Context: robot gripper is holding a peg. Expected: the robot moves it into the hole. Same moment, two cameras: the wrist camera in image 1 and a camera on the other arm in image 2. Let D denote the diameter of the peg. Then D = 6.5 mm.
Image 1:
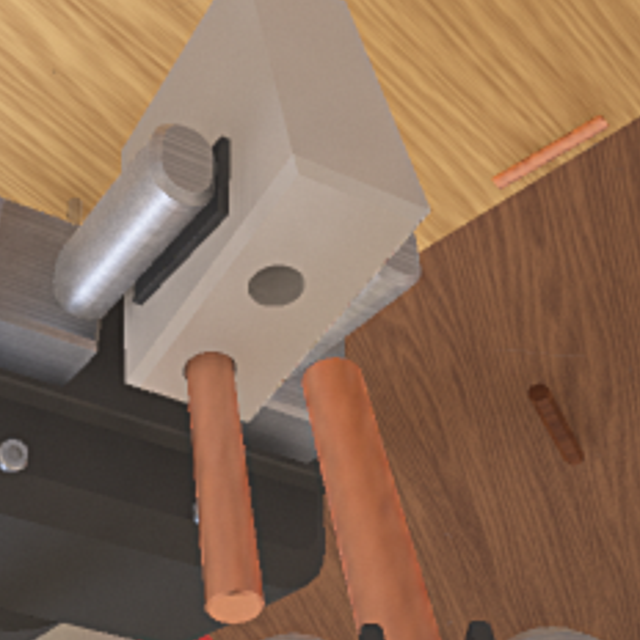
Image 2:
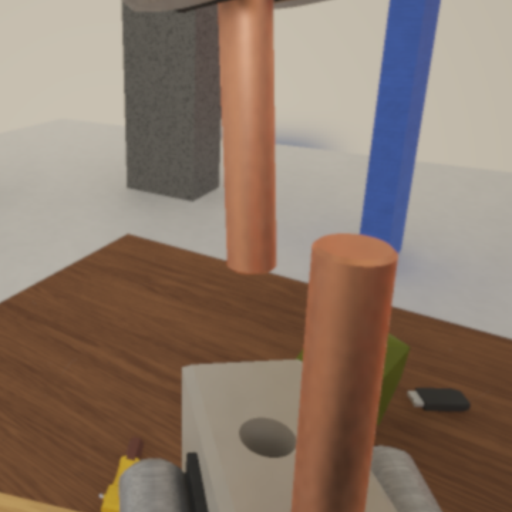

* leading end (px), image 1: (331, 377)
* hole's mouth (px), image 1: (276, 286)
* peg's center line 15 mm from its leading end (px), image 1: (360, 489)
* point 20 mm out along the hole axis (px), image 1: (300, 409)
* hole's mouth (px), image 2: (267, 436)
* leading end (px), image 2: (251, 266)
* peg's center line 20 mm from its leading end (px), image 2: (248, 117)
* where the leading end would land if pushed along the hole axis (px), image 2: (245, 400)
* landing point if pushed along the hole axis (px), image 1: (300, 245)
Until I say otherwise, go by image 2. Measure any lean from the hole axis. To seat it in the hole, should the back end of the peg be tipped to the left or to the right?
right
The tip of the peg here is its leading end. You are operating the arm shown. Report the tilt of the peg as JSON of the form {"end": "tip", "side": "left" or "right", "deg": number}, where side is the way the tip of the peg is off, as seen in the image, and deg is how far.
{"end": "tip", "side": "right", "deg": 4}
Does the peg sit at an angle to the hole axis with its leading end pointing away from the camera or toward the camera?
toward
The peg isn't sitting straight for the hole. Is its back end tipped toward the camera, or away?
Away
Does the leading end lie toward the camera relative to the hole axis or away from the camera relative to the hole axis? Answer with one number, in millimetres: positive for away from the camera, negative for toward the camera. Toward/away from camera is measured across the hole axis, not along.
+7
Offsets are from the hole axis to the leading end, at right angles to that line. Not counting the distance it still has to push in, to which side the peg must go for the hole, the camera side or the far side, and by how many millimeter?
To the camera side, 7 mm.
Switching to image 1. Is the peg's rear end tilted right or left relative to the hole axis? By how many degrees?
1° right
